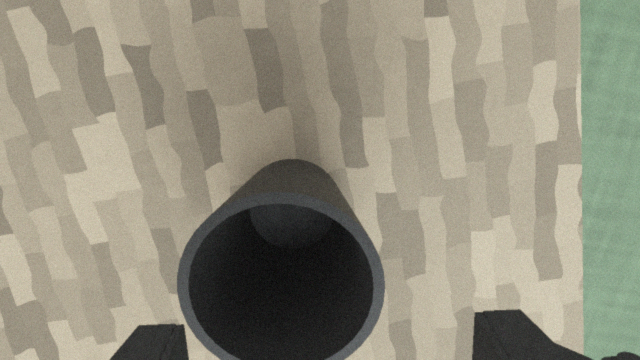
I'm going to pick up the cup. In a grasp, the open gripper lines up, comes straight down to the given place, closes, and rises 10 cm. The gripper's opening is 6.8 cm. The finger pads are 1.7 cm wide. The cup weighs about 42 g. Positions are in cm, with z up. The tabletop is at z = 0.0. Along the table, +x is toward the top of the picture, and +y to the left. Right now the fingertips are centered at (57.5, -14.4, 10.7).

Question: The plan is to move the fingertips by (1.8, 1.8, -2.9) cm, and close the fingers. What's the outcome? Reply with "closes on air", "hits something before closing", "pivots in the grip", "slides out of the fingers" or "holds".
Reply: closes on air

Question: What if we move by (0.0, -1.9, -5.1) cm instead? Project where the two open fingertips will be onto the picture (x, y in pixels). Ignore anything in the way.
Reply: (283, 259) and (484, 250)

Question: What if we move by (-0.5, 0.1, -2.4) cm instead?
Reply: (207, 317) and (443, 308)
